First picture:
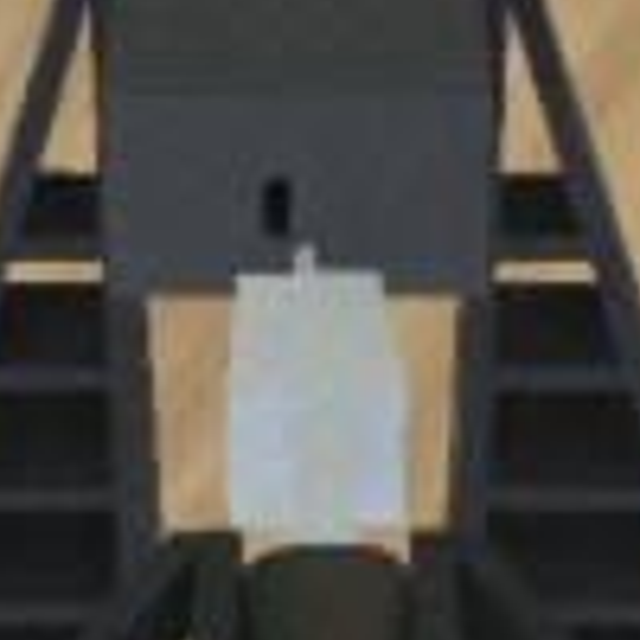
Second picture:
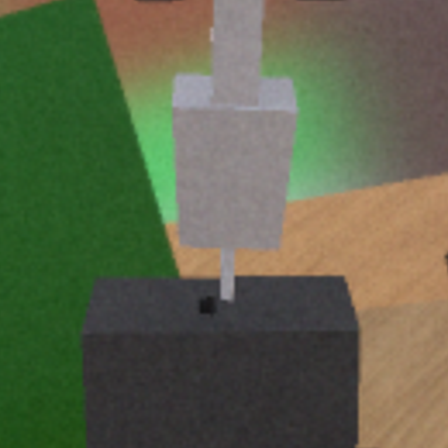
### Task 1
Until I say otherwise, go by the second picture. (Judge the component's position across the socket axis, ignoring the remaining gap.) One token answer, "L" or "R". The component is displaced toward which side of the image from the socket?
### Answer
R
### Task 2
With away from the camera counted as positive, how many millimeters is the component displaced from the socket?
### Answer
-3.3 mm
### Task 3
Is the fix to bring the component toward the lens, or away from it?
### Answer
Away from the lens, 3.3 mm.
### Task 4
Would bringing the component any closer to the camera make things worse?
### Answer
Yes
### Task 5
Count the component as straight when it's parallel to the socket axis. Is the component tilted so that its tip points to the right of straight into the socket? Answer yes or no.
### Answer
no
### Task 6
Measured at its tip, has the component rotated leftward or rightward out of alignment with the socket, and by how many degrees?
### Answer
Leftward, 2°
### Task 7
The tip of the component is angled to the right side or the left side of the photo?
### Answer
It is angled to the left side.
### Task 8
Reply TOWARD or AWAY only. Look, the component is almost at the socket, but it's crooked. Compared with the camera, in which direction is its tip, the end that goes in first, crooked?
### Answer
AWAY
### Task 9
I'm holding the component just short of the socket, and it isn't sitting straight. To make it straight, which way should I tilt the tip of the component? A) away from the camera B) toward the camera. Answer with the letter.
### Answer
B
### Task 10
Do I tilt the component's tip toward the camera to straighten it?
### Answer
Yes.
